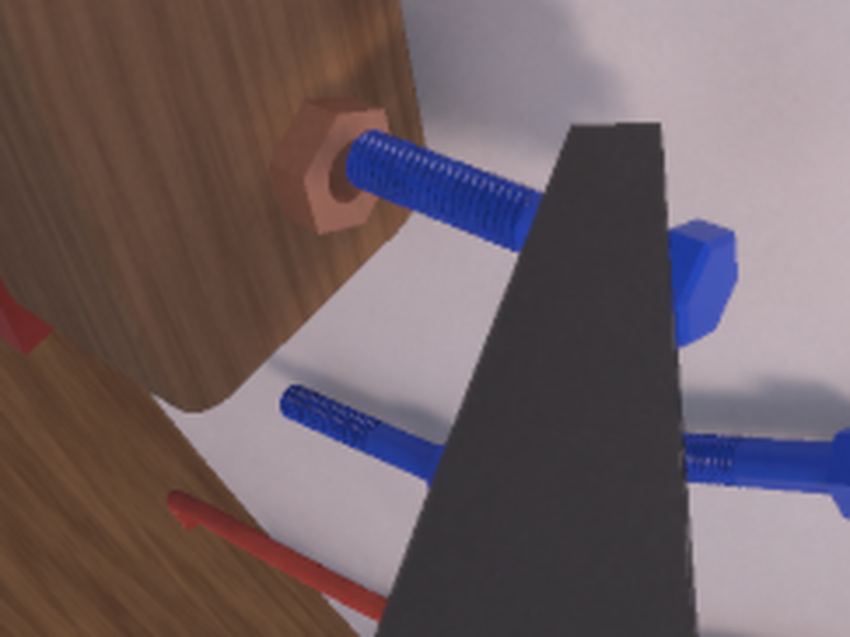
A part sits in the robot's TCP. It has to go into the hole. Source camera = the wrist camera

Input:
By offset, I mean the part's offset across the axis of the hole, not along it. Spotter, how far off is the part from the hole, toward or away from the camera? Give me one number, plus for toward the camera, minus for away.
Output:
+1.9 mm
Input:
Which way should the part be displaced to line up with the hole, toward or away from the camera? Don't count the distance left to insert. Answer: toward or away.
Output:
away
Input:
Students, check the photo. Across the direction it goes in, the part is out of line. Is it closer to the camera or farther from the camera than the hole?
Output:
Closer
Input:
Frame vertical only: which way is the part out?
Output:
Toward the top
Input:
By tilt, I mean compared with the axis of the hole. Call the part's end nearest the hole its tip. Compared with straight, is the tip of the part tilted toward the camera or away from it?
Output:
The tip is tilted 1.5° away from the camera.
